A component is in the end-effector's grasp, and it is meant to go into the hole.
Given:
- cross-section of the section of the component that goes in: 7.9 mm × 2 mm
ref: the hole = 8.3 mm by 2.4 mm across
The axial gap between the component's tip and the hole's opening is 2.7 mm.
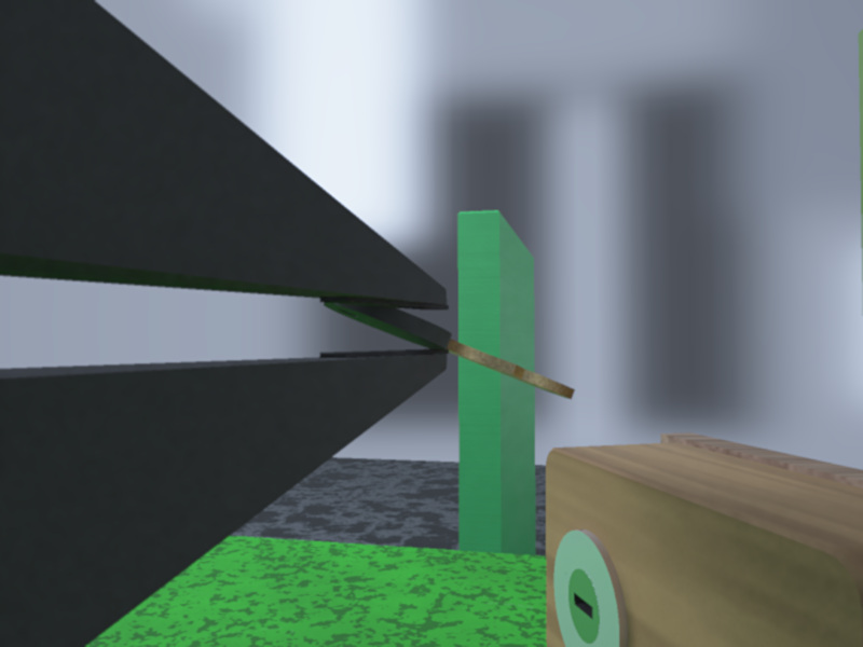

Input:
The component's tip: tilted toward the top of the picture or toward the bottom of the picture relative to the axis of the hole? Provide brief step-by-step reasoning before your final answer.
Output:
Tip at (570, 394)
30 mm back along its center line: (431, 338)
If it were straight, that would be at (422, 397)
The difference has a component of 58.0 px toward the top of the picture
At about 5.21 px/mm, that's 58.0 / 5.21 = 11.1 mm
Its back end leans asin(11.1 / 30) = 22° that way, so its tip points toward the bottom of the picture
Answer: Down
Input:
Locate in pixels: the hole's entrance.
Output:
(583, 605)
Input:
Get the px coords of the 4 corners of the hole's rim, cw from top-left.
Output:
(574, 592), (593, 607), (593, 619), (574, 604)
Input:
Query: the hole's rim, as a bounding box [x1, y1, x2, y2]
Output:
[574, 592, 593, 619]
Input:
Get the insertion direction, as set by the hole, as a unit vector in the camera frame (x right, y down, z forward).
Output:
[0.97, 0.00, 0.24]
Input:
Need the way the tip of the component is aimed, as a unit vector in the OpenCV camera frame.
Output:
[0.91, 0.37, 0.17]
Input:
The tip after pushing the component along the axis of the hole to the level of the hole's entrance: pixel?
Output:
(583, 393)
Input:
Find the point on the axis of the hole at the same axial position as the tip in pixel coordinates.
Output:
(570, 606)
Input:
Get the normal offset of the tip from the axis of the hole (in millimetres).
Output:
41.9
